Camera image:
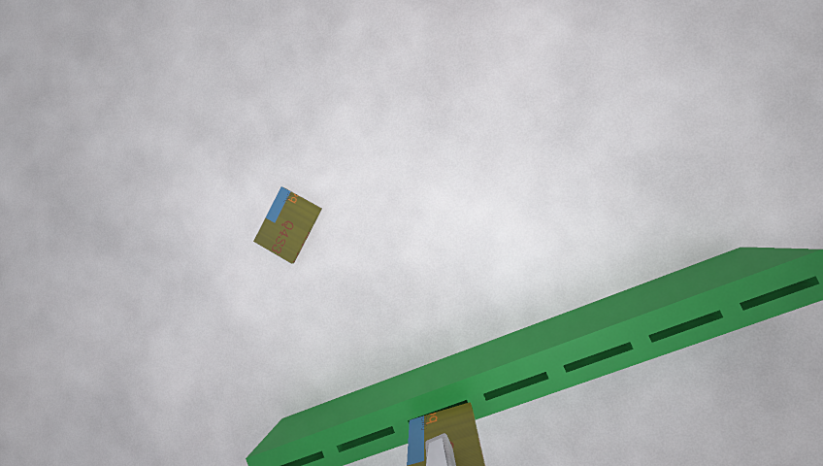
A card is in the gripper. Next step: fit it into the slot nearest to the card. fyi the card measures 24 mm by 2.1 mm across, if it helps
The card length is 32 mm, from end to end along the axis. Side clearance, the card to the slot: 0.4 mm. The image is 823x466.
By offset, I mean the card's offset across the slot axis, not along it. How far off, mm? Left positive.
-0.9 mm

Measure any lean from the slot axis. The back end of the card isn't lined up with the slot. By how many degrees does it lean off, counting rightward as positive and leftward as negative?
+4.8°

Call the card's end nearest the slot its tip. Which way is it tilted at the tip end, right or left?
left

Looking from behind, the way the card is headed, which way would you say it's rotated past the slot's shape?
Clockwise.

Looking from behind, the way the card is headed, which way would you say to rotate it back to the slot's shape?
Counterclockwise.

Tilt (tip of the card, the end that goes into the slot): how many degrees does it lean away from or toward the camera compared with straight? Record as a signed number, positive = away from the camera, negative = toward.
-9.4°

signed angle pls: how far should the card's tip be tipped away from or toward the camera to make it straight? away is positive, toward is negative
+9.4°

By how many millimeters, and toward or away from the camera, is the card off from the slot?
2.0 mm toward the camera.

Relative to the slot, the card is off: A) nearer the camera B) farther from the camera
A

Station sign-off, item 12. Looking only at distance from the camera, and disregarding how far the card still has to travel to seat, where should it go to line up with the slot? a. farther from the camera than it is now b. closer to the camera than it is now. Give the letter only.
a
